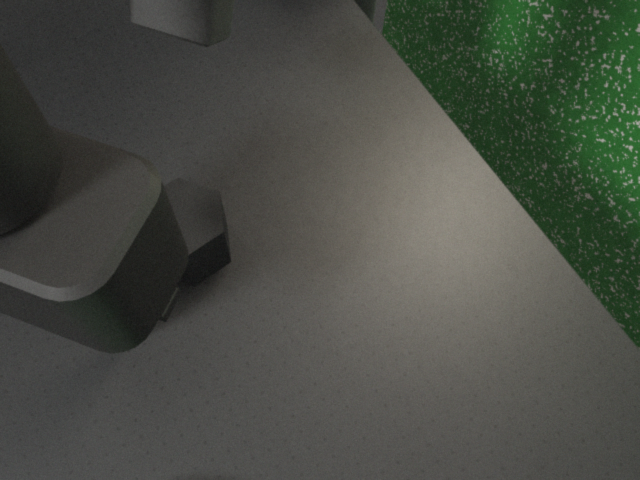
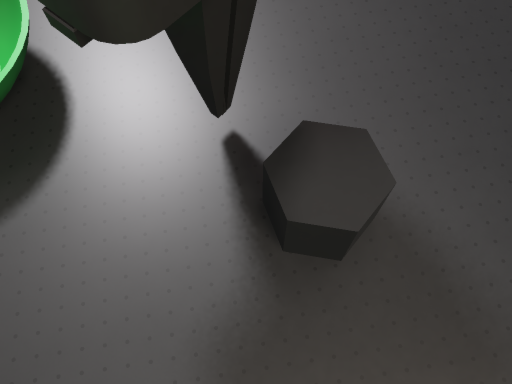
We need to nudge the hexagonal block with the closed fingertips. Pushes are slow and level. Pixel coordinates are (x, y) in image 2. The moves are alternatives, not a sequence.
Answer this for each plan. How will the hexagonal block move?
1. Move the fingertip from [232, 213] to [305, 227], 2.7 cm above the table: It slides, and turns counterclockwise by about 25° (seen from above).
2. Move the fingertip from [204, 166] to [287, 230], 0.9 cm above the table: It slides, and turns counterclockwise by about 30° (seen from above).
